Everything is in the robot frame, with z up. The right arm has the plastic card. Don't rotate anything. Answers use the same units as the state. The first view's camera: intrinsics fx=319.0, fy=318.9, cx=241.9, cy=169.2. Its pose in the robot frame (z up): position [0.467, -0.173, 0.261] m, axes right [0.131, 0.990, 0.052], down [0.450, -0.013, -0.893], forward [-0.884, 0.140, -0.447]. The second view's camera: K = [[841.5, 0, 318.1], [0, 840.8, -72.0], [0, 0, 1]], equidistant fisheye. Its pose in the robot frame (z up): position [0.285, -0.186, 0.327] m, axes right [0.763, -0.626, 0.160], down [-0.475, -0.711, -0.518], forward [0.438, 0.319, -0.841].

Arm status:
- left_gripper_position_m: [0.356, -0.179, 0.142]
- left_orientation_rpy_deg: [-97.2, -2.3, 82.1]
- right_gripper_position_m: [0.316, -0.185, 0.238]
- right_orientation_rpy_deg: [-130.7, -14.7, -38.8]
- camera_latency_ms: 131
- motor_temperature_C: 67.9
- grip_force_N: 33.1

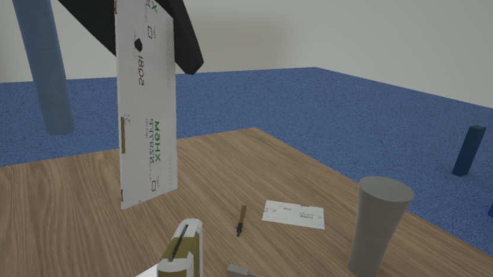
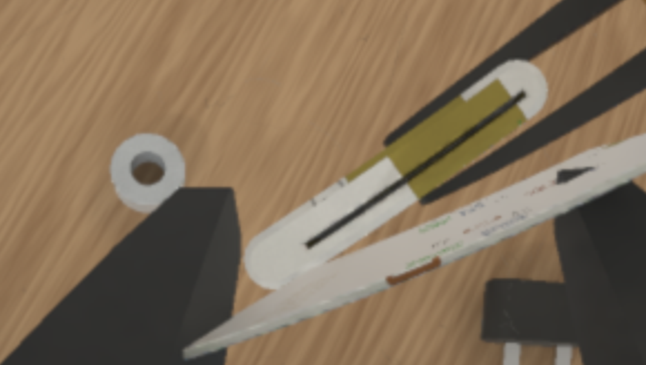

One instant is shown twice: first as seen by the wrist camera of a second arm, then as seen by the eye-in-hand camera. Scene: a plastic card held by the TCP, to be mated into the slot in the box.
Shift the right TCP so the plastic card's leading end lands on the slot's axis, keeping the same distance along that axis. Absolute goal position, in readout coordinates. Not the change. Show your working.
Now at [0.316, -0.185, 0.238]
Move by [0.000, 0.011, 0.000]
x: 0.316 + 0.000 = 0.316
y: -0.185 + 0.011 = -0.174
z: 0.238 + 0.000 = 0.238
So: [0.316, -0.174, 0.238]
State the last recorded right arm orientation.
[-130.7, -14.7, -38.8]
